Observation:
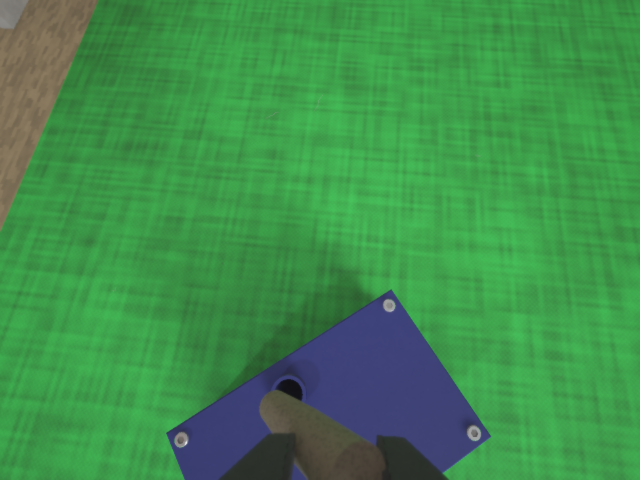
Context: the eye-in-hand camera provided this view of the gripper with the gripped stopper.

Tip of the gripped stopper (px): (273, 406)
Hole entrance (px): (288, 394)
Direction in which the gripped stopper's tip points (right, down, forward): [-0.47, 0.18, 0.87]
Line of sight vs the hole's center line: 12 degrees
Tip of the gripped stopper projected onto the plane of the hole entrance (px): (288, 385)

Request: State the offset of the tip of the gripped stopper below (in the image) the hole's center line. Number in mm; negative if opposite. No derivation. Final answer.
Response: -3.4

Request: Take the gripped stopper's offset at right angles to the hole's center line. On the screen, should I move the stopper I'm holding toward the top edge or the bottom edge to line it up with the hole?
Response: bottom

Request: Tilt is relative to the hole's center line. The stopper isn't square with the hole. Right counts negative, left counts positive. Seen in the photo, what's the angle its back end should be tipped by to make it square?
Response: 29°

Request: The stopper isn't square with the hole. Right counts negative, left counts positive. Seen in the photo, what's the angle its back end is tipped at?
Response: -29°

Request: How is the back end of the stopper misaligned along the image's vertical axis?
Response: Tilted down
